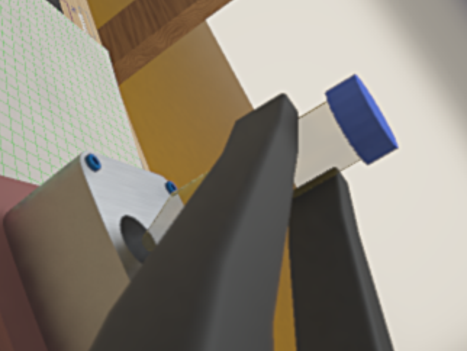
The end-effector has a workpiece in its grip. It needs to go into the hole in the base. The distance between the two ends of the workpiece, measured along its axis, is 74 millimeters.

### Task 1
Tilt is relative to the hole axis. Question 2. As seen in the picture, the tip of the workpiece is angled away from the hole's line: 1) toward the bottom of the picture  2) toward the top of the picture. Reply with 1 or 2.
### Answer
2

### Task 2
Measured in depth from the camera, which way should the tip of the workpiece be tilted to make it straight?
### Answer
Toward the camera

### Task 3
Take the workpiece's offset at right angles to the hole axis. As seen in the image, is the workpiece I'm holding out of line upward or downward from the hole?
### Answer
downward

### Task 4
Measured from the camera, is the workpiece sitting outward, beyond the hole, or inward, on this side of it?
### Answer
Outward

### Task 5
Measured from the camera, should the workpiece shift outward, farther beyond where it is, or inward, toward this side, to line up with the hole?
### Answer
Inward
